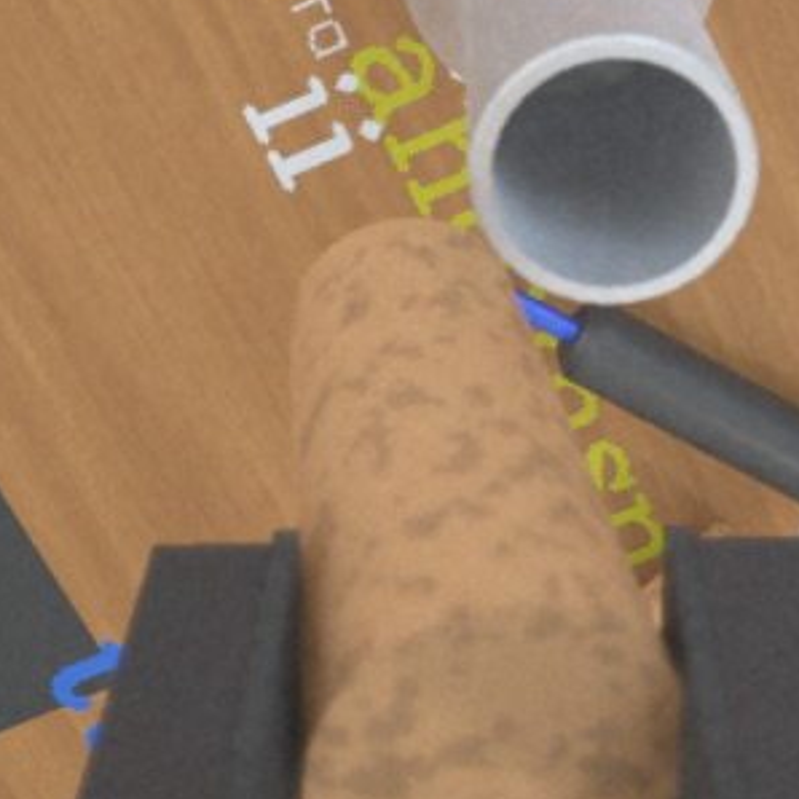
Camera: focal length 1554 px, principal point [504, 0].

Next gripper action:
Tilt the gripped stopper's rear end 8 degrees left and 2 degrees to the near side, pivoting on its tip. Shift the gripped stopper 17 mm right and 9 mm to the near side. Then push it straight in.
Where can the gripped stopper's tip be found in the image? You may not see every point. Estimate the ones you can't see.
[404, 320]
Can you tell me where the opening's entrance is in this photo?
[614, 175]
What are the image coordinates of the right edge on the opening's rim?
[738, 165]
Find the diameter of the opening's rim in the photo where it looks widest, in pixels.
249
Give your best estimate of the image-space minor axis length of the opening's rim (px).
228
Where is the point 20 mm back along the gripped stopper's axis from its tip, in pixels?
[438, 474]
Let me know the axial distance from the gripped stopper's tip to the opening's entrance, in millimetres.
4
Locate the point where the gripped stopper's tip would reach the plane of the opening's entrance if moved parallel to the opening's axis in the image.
[405, 295]
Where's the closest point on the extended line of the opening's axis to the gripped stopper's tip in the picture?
[619, 196]
